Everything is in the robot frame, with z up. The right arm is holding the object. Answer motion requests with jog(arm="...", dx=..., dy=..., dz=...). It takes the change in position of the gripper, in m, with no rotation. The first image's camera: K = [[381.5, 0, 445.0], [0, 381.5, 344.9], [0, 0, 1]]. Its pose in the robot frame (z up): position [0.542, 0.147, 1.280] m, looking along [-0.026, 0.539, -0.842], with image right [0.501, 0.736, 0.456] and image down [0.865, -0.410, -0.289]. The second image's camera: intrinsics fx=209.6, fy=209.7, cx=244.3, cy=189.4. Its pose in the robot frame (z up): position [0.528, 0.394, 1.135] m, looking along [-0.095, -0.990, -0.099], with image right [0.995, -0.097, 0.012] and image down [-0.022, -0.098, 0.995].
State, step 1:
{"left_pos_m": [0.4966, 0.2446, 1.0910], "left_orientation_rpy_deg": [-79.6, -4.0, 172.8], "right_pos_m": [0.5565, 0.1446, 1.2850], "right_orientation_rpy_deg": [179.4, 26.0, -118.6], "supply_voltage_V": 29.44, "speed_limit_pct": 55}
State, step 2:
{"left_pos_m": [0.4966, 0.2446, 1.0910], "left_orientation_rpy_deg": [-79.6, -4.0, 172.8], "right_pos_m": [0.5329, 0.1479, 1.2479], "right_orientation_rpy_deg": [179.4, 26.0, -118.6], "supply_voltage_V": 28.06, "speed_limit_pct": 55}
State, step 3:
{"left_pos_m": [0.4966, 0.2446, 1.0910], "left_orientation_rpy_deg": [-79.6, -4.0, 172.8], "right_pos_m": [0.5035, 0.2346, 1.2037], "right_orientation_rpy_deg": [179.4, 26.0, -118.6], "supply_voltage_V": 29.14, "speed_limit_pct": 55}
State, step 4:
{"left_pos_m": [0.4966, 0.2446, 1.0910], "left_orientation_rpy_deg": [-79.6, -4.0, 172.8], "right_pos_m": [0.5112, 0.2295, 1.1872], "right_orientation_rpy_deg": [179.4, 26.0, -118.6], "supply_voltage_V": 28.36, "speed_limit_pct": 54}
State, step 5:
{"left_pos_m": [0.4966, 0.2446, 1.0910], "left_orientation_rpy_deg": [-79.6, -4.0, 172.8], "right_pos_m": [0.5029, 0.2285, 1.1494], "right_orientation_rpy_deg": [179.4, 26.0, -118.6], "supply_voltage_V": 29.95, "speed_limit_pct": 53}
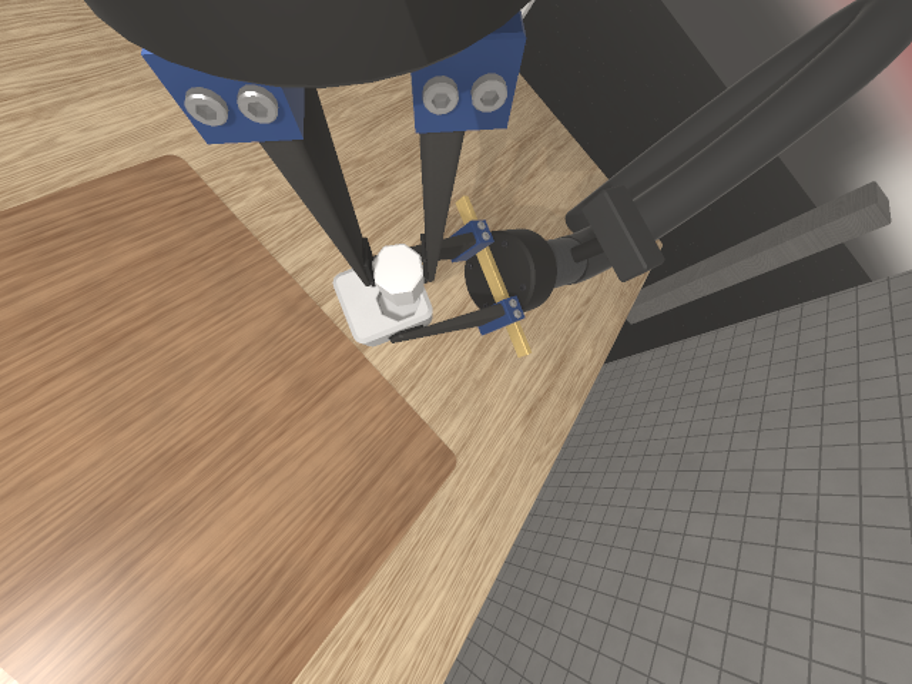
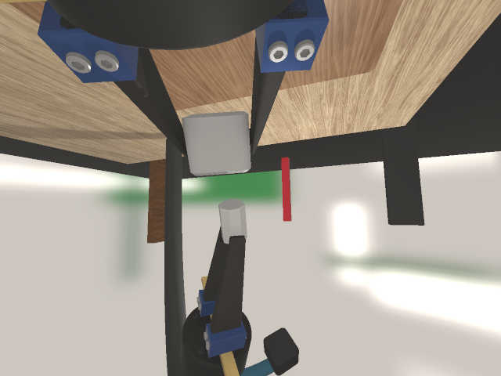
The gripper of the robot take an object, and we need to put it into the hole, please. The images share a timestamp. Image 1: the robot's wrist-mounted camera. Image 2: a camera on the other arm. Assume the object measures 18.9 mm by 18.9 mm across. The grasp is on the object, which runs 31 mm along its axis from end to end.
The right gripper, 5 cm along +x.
jog(arm="right", dx=0.0500, dy=0.0000, dz=0.0000)

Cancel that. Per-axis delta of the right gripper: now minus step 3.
[-0.0006, -0.0061, -0.0543]
